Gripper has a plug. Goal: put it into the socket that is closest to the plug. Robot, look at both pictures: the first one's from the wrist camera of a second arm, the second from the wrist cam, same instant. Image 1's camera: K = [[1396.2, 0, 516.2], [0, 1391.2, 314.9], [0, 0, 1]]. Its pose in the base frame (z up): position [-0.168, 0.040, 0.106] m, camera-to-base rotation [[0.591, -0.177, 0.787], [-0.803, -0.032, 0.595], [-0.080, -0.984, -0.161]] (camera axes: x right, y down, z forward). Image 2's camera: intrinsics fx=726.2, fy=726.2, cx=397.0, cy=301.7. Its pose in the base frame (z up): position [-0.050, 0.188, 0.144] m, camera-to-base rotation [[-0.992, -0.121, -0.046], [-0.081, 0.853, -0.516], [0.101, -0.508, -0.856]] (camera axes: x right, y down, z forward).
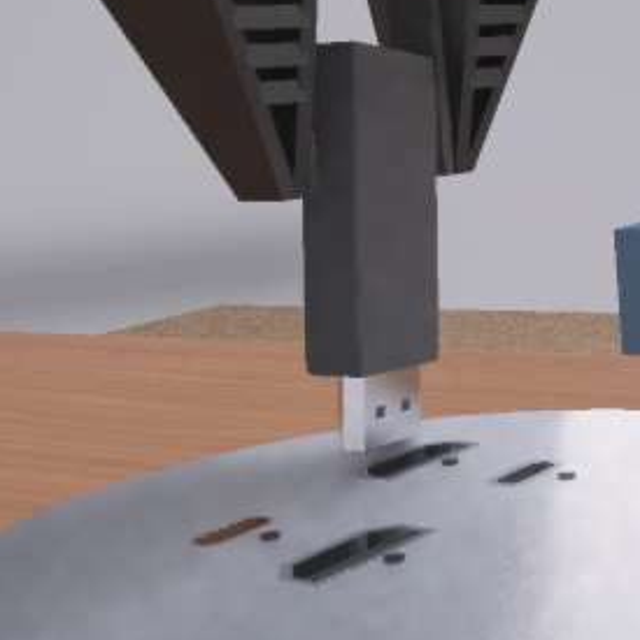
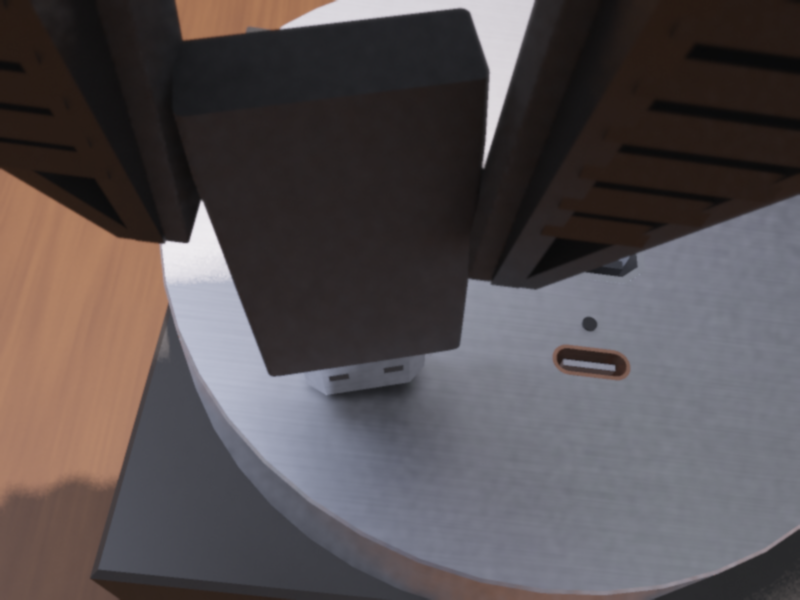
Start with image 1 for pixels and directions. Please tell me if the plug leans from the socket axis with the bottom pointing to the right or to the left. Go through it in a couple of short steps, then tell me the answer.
Bottom at [376, 443]
30 mm back along its center line: [372, 189]
If it were straight, that would be at [351, 191]
The difference has a component of 20.7 px to the right
At about 8.68 px/mm, that's 20.7 / 8.68 = 2.4 mm
Its top leans asin(2.4 / 30) = 5° that way, so its bottom points to the left
=> Left

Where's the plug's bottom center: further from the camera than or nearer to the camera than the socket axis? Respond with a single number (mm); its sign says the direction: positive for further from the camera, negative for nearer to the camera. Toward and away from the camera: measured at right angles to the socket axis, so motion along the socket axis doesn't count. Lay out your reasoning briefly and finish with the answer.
Image 1: bottom at [376, 443], socket at [413, 459]
Image 2: bottom at [365, 372], socket at [369, 335]
Let g be the gap along the axis, d the offset away from image 1's camera, and s the offset to the right in image 1
s ≈ -4.1 mm
In image 1 it looks 2.3 mm out along the axis: 0.97 g + 0.26 d = 2.3
In image 2 it looks -4.3 mm out along the axis: 0.47 g - 0.62 d + 0.63 s = -4.3
Solving: g = 1.4 mm, d = 3.8 mm
=> 3.8

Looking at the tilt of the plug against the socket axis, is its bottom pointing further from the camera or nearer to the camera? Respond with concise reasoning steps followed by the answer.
If it were straight, the plug would be seen about 76° from end-on
It's seen about 81° from end-on
Its top leans 81 - 76 = 5° further from the camera, so its bottom points nearer to the camera
=> Nearer

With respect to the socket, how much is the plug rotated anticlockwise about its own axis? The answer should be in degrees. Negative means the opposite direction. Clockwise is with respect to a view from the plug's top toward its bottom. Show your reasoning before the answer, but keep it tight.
Across its bottom, its midline runs from [360, 442] to [393, 444]
Matched to the socket, that would run from [362, 441] to [391, 445]
So it's rolled about 14° anticlockwise
=> 14
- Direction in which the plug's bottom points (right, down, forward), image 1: [0.01, 1.00, 0.07]
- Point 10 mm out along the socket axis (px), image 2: [376, 293]
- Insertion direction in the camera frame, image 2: [-0.10, 0.51, 0.86]
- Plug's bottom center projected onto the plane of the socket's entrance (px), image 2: [364, 376]
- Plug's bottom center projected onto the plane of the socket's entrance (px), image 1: [378, 454]
